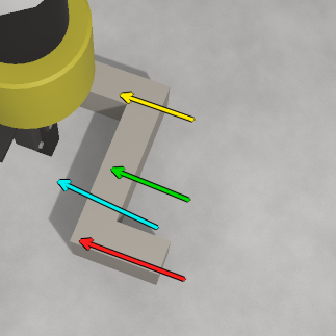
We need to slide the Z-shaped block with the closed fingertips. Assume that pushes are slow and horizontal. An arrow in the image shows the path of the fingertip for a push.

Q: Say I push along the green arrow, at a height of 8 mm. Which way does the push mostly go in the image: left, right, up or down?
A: left

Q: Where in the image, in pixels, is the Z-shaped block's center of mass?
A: (121, 169)

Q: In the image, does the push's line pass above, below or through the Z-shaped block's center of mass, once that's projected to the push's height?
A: Through it

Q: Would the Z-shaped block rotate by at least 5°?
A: No
